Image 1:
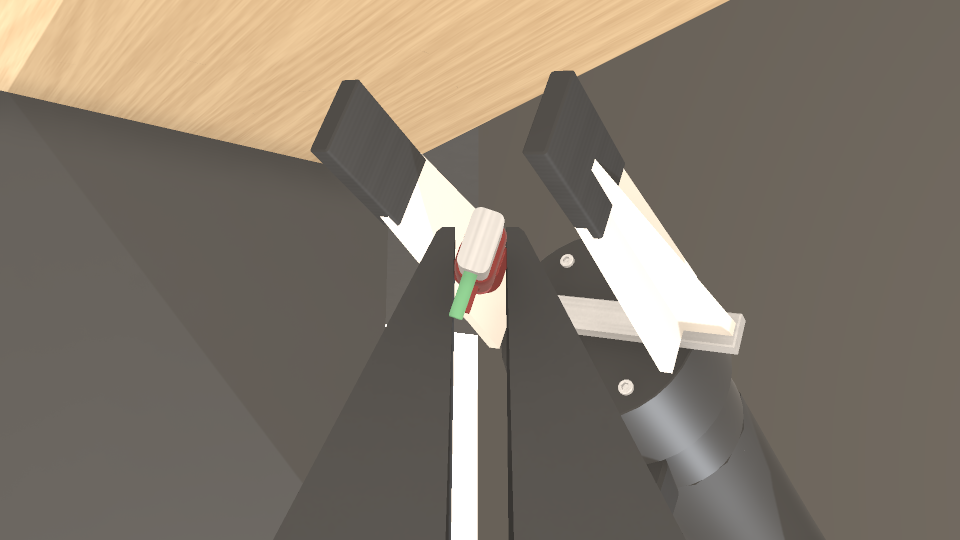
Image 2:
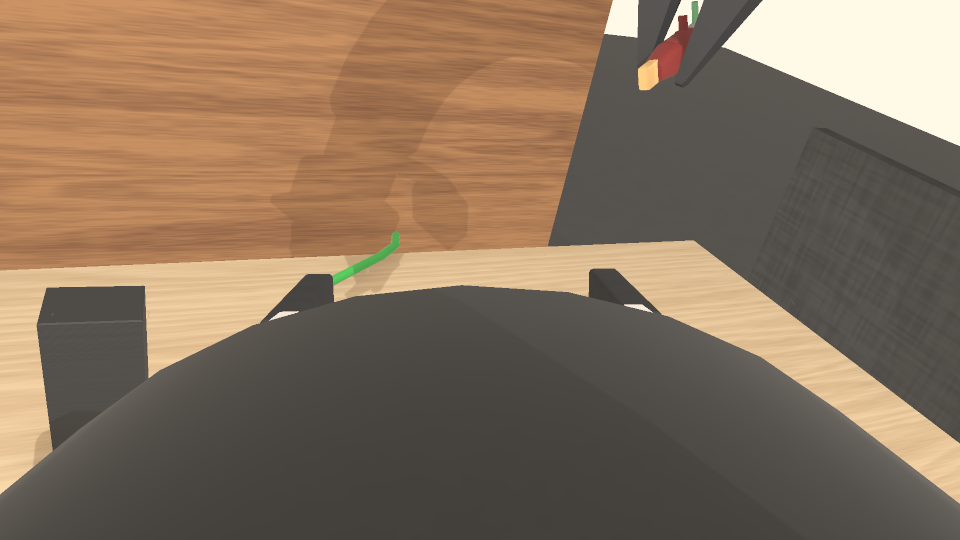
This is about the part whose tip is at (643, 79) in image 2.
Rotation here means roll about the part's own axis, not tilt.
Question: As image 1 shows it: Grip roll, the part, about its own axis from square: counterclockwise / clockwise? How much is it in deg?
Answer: 19 degrees clockwise
